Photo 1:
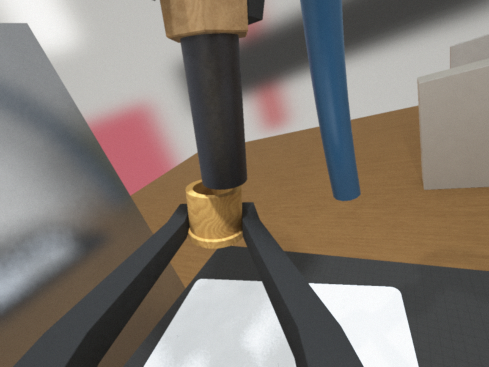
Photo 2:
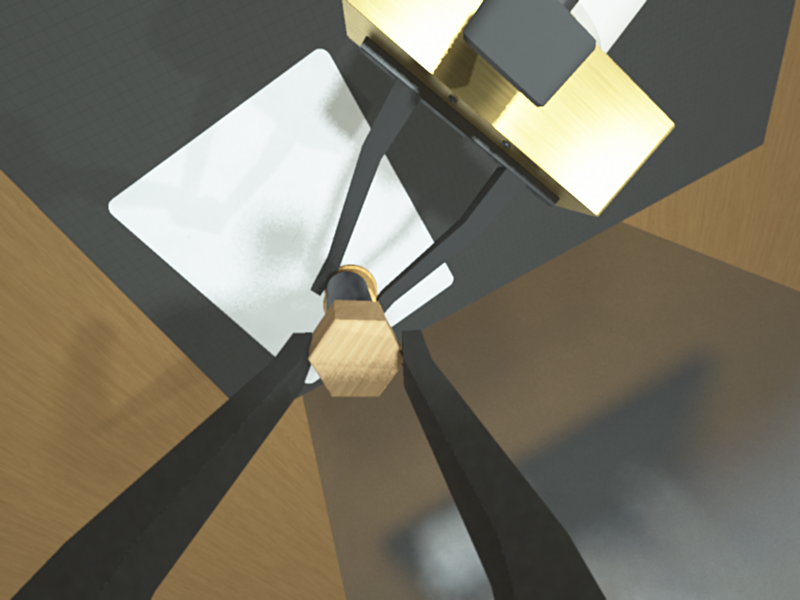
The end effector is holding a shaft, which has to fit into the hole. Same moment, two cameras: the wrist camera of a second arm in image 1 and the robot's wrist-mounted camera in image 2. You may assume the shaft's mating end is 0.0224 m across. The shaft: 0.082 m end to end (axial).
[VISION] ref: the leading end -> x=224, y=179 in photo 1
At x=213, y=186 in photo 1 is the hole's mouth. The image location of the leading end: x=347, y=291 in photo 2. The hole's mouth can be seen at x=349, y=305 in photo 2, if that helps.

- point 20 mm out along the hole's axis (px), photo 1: x=211, y=150
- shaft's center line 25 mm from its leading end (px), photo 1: x=219, y=128
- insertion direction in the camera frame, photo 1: [0.02, 0.93, 0.37]
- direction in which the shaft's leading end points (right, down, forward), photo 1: [0.07, 0.89, 0.45]
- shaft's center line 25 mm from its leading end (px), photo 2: x=349, y=306
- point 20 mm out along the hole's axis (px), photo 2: x=348, y=319
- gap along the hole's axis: 7.2 mm
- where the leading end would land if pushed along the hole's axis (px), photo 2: x=348, y=287
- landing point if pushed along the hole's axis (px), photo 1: x=225, y=192

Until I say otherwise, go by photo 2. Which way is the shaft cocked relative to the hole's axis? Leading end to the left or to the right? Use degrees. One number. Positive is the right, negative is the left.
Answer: -5

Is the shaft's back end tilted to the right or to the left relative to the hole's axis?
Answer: right

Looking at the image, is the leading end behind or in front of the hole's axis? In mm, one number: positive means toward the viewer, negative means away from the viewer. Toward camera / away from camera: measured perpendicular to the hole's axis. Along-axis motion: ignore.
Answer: +10.8

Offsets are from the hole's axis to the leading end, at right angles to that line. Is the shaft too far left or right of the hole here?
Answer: left

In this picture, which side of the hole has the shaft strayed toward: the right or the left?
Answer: It has strayed toward the left.

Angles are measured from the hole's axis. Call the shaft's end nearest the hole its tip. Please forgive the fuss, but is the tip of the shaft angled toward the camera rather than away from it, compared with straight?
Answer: No

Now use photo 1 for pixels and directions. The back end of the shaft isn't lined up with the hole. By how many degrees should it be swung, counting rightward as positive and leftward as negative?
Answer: +3°

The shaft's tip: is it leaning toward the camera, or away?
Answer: away

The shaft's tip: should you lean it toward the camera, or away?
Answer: toward

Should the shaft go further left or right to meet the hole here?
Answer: left

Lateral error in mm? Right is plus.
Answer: 5.9 mm

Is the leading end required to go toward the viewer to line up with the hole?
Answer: no
